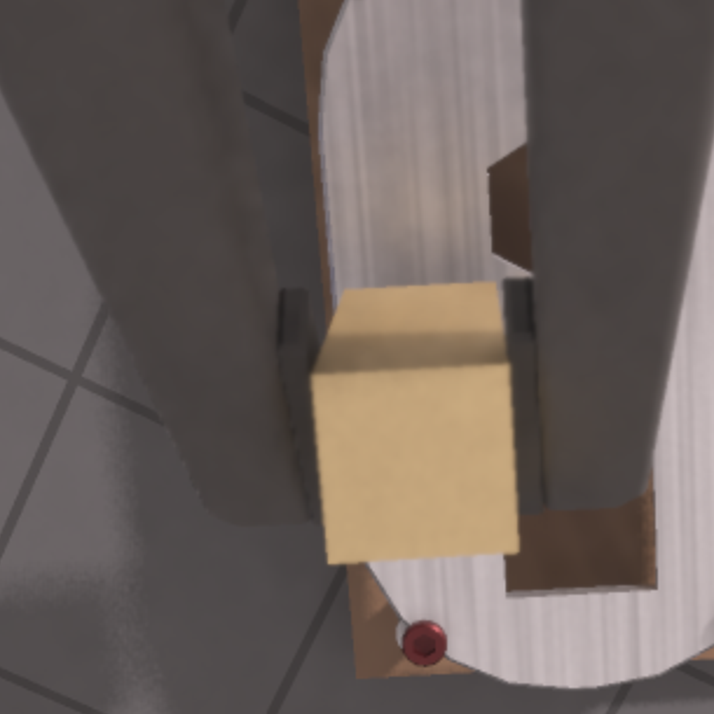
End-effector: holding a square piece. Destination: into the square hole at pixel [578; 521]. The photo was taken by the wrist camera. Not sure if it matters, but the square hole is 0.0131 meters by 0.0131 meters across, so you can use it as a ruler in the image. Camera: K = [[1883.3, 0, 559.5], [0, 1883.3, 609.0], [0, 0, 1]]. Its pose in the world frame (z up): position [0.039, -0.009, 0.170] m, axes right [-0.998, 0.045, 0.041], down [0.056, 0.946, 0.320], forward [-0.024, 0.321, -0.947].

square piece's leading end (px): (425, 360)
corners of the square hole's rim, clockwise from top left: (497, 450), (653, 441), (657, 590), (506, 598)
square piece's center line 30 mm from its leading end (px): (418, 446)
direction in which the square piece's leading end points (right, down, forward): [-0.05, -0.30, 0.95]
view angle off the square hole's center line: 16°
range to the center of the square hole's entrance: 16.0 cm
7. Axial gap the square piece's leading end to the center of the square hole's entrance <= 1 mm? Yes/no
no
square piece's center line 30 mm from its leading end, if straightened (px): (412, 454)
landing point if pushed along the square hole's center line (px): (428, 336)
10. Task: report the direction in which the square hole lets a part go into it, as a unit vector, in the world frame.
[0.00, 0.00, -1.00]
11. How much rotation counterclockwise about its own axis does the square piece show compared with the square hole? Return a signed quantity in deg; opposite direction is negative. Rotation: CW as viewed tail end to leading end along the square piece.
0
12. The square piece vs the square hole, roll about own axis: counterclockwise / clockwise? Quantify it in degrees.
0°
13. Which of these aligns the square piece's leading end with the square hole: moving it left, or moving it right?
right
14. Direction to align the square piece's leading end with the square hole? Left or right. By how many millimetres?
right, 12.4 mm
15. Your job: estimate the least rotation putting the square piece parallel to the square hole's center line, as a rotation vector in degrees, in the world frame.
[-1, 1, 0]
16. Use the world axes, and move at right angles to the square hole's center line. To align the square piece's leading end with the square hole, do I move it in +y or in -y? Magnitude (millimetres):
+y, 16.4 mm
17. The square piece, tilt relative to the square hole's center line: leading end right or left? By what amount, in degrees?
left, 1°
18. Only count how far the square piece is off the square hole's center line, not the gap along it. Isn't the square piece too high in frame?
Yes
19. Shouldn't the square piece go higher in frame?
No
